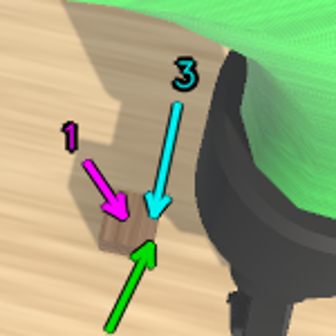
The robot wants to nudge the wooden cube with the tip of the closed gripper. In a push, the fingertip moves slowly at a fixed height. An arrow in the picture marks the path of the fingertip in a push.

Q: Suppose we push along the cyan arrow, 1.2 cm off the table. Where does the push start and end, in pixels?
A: From (177, 105) to (154, 214)

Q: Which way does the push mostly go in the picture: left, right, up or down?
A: down

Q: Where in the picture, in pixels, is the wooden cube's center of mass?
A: (130, 225)

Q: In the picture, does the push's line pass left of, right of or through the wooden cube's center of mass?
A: Right of it

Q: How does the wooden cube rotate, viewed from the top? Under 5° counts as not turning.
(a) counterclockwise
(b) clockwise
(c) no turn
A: b
